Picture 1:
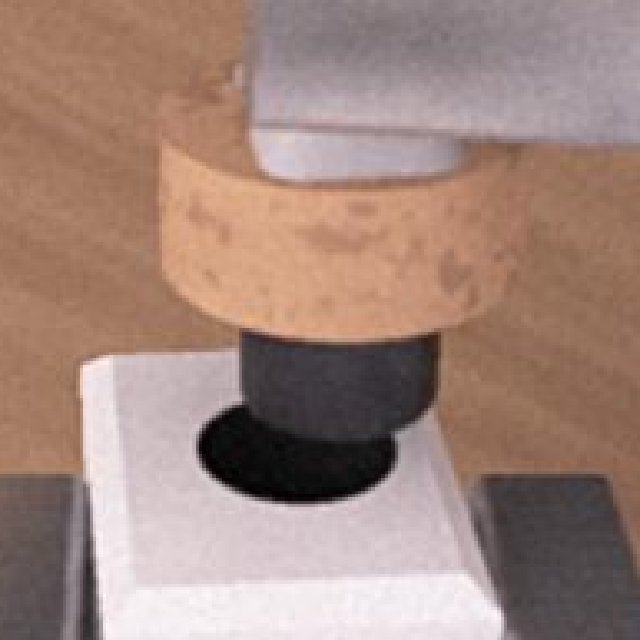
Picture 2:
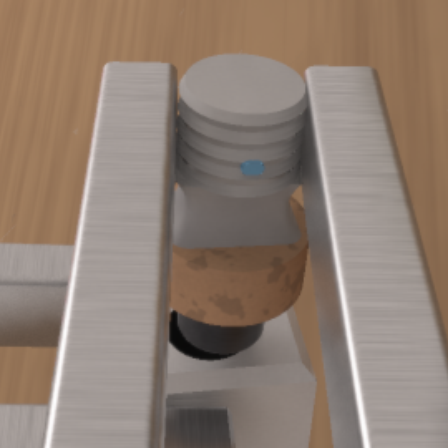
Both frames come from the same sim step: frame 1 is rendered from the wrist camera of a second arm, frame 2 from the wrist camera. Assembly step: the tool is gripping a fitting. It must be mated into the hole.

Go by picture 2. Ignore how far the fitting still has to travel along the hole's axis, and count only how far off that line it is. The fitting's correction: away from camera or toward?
Away from the camera.

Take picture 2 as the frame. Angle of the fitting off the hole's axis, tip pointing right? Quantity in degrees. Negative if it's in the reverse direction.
-1

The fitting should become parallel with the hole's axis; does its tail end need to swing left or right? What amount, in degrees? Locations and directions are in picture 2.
left, 1 degree

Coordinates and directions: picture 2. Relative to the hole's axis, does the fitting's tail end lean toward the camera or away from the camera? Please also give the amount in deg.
away, 1 degree

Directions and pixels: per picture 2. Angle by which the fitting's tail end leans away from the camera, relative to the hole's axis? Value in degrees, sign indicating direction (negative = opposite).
1

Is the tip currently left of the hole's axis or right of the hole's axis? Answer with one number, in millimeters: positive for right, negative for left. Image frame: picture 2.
2.1

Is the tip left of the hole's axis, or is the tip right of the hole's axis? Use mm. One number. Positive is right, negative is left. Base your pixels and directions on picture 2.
2.1
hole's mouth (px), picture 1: [296, 447]
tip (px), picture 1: [338, 392]
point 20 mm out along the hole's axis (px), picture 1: [306, 213]
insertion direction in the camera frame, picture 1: [0.00, 0.83, 0.57]
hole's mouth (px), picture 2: [208, 328]
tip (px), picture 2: [220, 324]
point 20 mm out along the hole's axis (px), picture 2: [213, 241]
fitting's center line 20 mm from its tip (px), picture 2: [229, 233]
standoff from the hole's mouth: 3.9 mm
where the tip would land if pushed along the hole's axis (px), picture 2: [219, 340]
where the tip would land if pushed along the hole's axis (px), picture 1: [335, 435]
